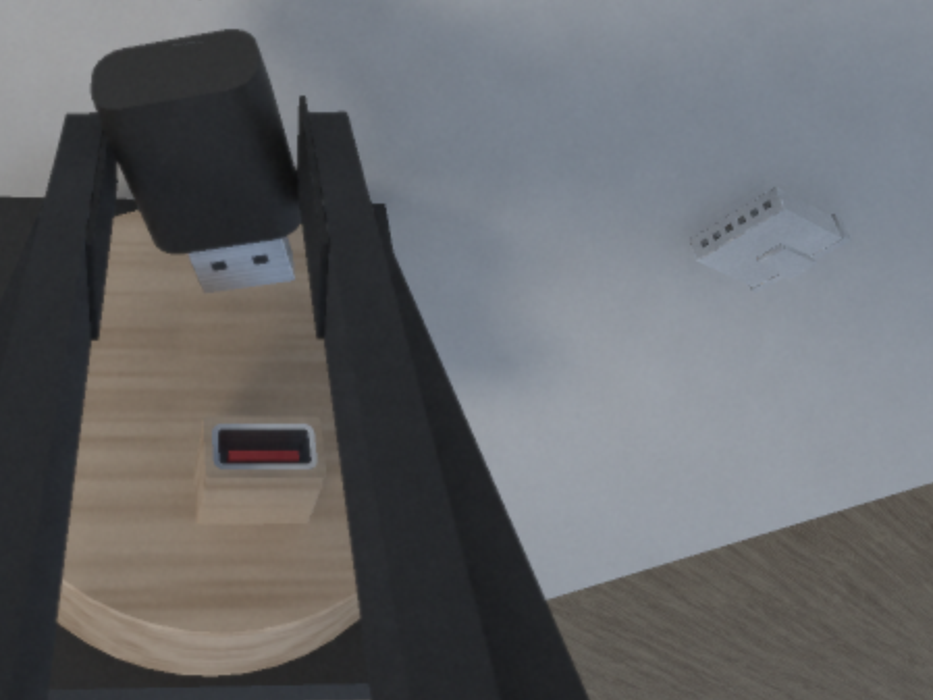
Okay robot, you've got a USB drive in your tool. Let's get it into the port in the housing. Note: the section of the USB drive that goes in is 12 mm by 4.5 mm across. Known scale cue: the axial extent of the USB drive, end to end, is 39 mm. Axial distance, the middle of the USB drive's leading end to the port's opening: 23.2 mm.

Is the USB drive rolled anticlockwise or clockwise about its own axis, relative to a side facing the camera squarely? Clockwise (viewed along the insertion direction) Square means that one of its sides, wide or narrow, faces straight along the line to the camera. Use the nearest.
clockwise

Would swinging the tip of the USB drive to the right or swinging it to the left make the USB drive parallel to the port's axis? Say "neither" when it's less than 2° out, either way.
left

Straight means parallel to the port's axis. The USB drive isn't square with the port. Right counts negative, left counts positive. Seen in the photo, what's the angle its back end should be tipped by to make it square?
-18°

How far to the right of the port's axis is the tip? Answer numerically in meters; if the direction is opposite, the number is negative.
-0.0073

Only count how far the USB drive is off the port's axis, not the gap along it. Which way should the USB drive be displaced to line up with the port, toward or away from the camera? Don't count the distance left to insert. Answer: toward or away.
toward

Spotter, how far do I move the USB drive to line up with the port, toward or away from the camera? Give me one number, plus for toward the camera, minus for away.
+11.1 mm

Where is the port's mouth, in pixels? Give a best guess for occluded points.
(264, 446)

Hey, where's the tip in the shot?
(248, 273)

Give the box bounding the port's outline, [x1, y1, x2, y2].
[217, 429, 311, 464]

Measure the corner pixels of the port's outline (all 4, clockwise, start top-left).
(217, 429), (308, 429), (311, 464), (219, 464)

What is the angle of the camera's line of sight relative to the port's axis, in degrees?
27°

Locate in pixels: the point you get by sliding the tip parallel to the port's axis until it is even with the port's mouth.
(230, 364)

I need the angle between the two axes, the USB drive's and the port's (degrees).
18°
